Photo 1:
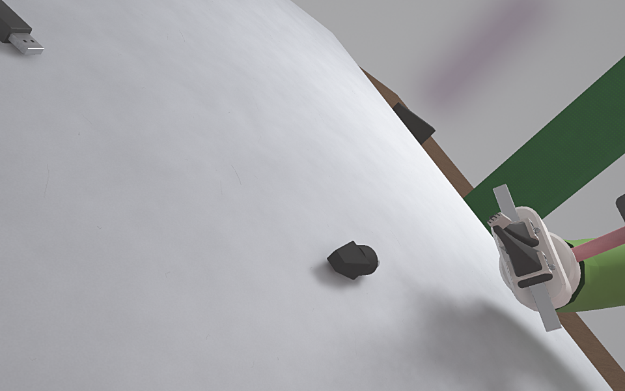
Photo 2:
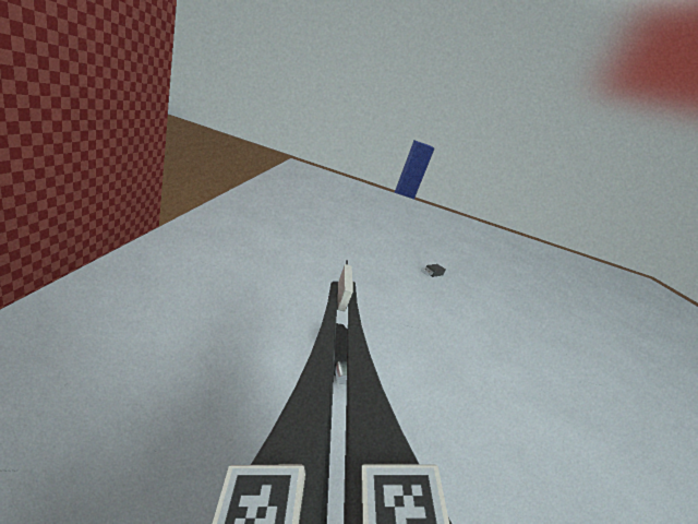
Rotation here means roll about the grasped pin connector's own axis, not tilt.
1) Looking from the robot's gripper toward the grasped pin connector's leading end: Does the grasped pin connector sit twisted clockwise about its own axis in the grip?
Yes
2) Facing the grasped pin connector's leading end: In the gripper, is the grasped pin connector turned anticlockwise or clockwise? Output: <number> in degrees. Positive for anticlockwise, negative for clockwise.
19
